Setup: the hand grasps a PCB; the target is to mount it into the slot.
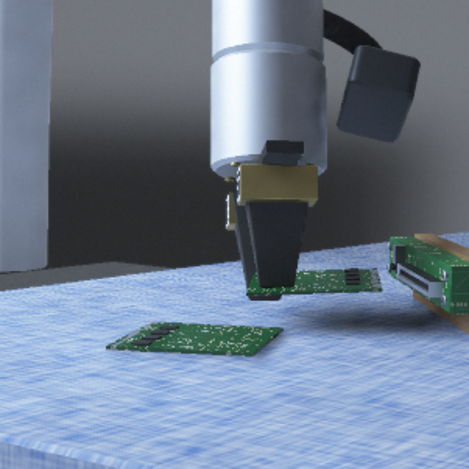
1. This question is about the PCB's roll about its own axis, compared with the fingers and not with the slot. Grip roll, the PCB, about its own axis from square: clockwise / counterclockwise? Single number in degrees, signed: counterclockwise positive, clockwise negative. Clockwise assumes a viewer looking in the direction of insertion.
-16

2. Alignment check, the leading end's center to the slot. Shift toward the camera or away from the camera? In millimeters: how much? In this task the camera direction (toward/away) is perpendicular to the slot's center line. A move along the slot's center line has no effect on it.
Can't tell exactly from this view: probably between 7.0 mm toward and 8.0 mm away. I'd look again from closer, or from another side.

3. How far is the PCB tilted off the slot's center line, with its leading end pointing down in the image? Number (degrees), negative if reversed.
-2

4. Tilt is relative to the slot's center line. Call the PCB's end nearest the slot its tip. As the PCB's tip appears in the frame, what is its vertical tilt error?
Tip tilted up

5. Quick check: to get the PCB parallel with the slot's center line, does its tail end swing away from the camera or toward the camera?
toward

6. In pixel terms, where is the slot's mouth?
[412, 279]

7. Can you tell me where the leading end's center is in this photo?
[379, 279]

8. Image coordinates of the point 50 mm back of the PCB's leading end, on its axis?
[279, 282]

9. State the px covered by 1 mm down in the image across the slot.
2.0

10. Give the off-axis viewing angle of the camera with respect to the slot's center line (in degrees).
77 degrees

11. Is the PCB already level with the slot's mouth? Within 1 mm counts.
no

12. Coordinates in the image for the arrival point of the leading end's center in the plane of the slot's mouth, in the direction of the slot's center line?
[412, 279]

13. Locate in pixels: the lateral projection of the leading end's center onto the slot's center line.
[379, 279]

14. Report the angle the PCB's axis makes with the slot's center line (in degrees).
10 degrees
